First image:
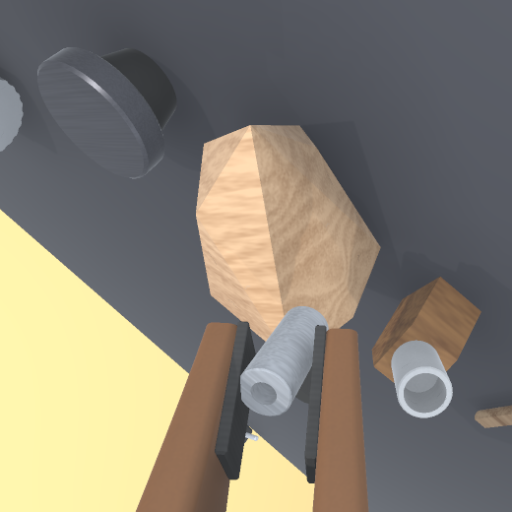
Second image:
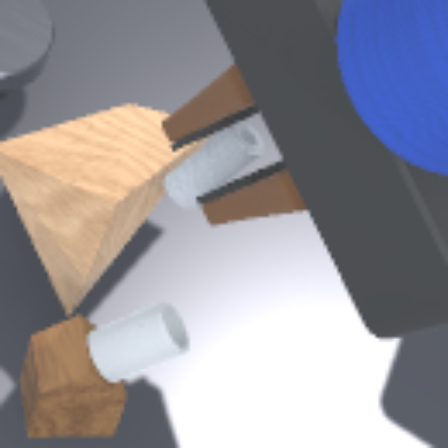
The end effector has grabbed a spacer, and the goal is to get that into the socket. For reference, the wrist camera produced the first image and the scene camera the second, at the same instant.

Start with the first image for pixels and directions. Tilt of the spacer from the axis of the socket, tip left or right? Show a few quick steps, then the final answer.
Tip at (305, 327)
20 mm back along its center line: (277, 371)
If it were straight, that would be at (297, 355)
The difference has a component of 23.0 px left
At about 4.63 px/mm, that's 23.0 / 4.63 = 5.0 mm
Its back end leans asin(5.0 / 20) = 14° that way, so its tip points right
Answer: right

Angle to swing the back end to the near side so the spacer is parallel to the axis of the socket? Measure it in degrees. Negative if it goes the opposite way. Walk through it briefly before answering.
Tip at (305, 327)
20 mm back along its center line: (277, 371)
If it were straight, that would be at (297, 355)
The difference has a component of 16.5 px to the far side
At about 4.38 px/mm, that's 16.5 / 4.38 = 3.8 mm
Its back end leans asin(3.8 / 20) = 11° that way, so its tip points to the near side
Answer: 11

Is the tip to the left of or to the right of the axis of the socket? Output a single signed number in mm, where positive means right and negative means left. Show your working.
Tip at (305, 327), socket at (425, 393)
Gap along the axis ≈ 11.1 mm
Pushed straight in, it lands at (309, 315)
Its miss has a component of 108.6 px left
Scale that way ≈ 3.62 px/mm
Offset = 108.6 / 3.62 = 30.0 mm
Answer: -30.0

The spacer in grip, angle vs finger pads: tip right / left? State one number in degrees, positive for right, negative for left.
13

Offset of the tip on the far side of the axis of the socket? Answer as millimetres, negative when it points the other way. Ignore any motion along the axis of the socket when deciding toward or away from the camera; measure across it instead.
-25.6

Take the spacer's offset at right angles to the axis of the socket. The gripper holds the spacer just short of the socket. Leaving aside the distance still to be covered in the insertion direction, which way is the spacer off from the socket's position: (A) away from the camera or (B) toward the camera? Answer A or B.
B

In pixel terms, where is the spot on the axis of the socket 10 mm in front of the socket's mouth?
(430, 409)

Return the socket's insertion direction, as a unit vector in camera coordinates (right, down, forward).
[0.00, -0.26, 0.97]

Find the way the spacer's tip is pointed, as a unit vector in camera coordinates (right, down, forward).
[0.23, -0.45, 0.87]

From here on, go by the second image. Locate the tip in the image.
(180, 191)

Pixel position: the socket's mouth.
(175, 326)

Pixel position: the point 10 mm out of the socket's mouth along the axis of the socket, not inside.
(207, 313)

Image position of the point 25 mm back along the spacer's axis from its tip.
(240, 143)

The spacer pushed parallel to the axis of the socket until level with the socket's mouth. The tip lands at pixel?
(146, 207)

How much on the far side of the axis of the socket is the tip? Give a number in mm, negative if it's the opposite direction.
19.9

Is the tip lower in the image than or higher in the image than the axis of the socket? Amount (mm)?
higher, 34.0 mm

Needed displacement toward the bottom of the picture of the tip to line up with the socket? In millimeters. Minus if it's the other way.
34.0
